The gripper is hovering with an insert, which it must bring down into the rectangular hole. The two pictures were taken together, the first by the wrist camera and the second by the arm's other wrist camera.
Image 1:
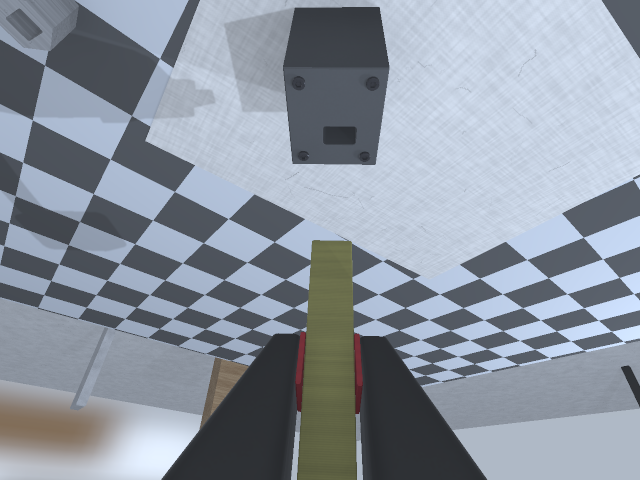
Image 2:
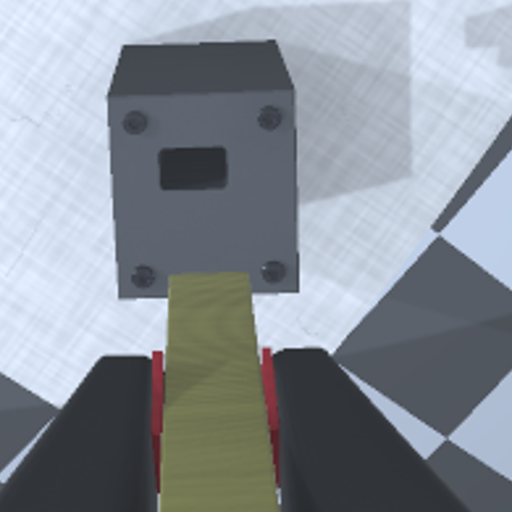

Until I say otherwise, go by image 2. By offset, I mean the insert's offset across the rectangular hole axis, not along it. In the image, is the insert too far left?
No
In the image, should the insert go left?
Yes
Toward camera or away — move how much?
2.2 mm toward the camera.
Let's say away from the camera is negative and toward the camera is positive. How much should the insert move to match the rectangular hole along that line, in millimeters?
+2.2 mm
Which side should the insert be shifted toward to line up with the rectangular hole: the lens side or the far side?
the lens side
